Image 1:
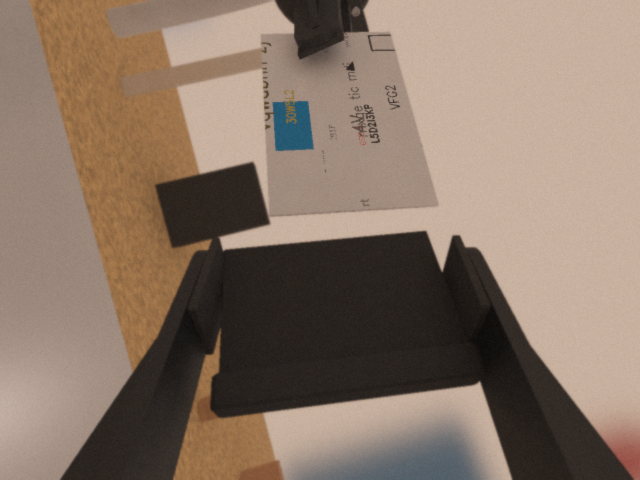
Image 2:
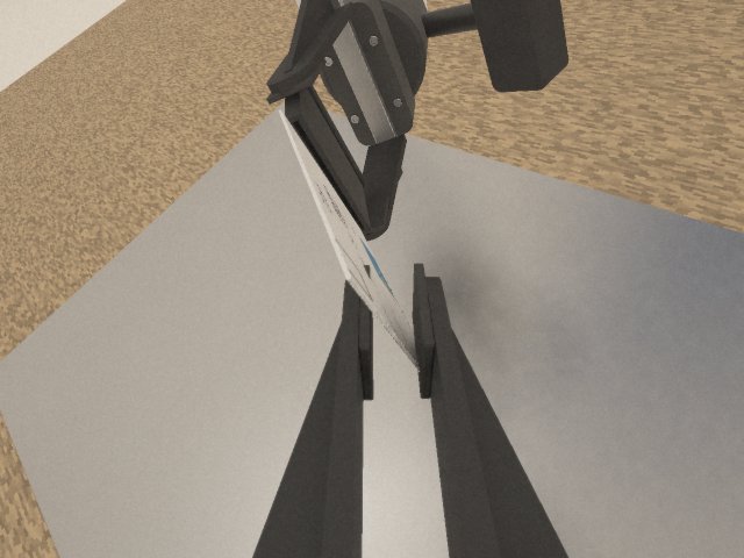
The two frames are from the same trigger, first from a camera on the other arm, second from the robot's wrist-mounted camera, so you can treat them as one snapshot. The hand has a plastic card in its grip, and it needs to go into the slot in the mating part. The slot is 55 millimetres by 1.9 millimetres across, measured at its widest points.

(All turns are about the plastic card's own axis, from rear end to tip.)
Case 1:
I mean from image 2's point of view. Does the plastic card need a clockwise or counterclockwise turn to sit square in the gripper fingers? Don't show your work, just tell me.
Clockwise

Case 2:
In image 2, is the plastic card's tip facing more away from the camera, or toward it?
Away

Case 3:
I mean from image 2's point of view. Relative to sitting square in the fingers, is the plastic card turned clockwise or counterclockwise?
Counterclockwise

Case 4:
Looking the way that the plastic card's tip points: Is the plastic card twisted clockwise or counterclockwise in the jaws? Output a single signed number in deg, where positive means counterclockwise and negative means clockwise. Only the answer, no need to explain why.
+24.5
